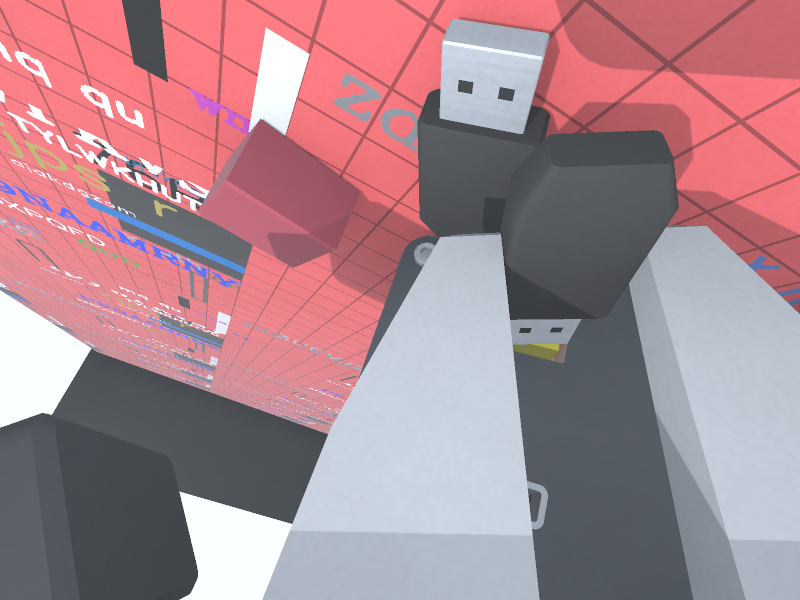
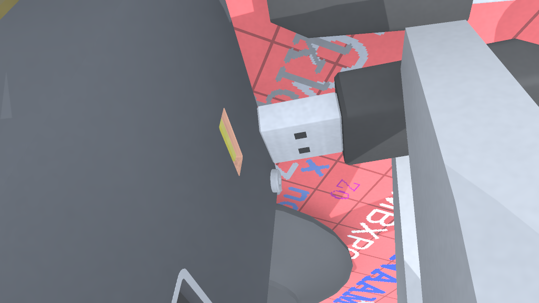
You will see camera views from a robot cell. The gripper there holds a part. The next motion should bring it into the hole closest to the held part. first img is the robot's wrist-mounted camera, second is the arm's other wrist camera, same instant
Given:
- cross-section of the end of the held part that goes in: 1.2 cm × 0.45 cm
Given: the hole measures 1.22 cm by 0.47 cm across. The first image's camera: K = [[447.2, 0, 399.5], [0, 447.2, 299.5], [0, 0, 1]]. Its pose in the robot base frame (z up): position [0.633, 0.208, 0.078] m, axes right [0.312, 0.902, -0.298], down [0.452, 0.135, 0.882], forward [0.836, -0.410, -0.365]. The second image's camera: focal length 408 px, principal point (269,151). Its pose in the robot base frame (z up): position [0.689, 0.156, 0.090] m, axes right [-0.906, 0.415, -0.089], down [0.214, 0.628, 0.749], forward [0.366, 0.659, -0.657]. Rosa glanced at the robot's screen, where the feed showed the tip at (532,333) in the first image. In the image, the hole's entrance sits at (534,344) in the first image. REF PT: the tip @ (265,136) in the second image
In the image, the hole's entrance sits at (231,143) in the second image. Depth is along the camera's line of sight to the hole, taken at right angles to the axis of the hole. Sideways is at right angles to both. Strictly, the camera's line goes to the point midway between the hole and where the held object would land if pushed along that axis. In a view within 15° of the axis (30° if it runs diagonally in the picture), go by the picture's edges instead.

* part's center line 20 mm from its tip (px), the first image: (558,271)
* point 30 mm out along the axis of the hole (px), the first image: (571,274)
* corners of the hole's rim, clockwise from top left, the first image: (505,326), (567,341), (563,363), (500,347)
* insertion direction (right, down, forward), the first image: [0.10, 0.41, 0.91]
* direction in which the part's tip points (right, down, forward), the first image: [0.06, 0.52, 0.85]
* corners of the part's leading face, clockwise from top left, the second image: (256,105), (270,141), (273,164), (259,131)
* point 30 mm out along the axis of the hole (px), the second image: (421,129)
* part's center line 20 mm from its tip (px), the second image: (391,114)
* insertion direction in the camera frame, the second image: [-0.98, 0.07, 0.21]
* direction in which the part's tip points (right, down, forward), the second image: [-0.98, 0.17, 0.12]
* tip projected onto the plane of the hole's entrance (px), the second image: (229,139)
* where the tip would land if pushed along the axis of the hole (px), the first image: (527,344)
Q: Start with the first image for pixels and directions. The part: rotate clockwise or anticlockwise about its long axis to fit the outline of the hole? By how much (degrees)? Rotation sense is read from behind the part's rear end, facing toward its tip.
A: 17 degrees clockwise
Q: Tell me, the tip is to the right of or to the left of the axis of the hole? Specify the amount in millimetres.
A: 1.1 mm left
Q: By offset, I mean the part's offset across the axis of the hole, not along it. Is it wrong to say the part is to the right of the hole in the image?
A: Yes
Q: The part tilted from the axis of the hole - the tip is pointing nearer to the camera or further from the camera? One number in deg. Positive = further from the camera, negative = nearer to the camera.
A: -7
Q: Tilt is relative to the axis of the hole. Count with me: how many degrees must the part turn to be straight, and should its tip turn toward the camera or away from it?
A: 7 degrees, away from the camera.
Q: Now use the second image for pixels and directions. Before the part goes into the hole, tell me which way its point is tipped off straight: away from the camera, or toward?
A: Toward
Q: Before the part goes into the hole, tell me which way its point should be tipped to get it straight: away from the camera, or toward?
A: Away
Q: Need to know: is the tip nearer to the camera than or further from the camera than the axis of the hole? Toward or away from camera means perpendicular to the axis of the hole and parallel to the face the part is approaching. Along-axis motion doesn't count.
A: nearer
